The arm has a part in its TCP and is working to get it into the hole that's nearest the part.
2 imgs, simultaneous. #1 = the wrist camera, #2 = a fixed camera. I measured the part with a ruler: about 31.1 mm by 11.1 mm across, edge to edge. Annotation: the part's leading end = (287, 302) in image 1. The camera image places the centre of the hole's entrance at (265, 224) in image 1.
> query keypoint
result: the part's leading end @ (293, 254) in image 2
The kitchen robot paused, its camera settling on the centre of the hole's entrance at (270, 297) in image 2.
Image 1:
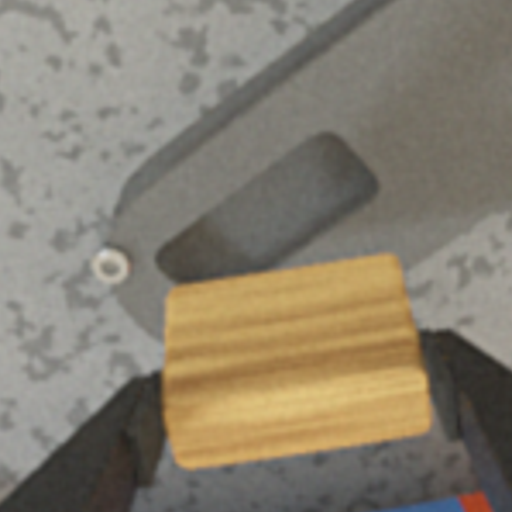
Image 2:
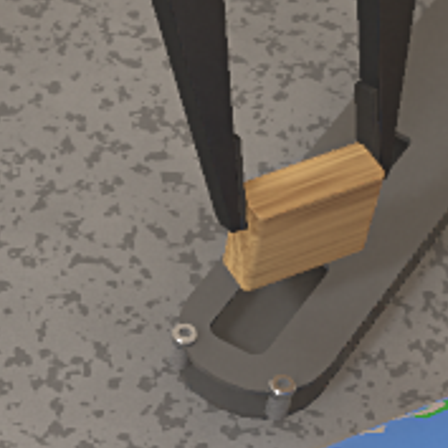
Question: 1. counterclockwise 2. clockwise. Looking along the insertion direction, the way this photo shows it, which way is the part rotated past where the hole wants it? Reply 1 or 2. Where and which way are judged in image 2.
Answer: 2
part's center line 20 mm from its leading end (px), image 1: (297, 404)
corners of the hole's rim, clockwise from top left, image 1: (145, 257), (328, 122), (389, 190), (209, 315)
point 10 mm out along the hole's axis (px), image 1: (268, 264)
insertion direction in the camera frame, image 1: [-0.06, -0.51, 0.86]
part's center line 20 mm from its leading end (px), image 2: (309, 189)
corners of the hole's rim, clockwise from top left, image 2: (279, 238), (333, 264), (259, 359), (204, 330)
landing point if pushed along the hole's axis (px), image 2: (282, 301)
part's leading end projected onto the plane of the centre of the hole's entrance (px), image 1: (280, 235)
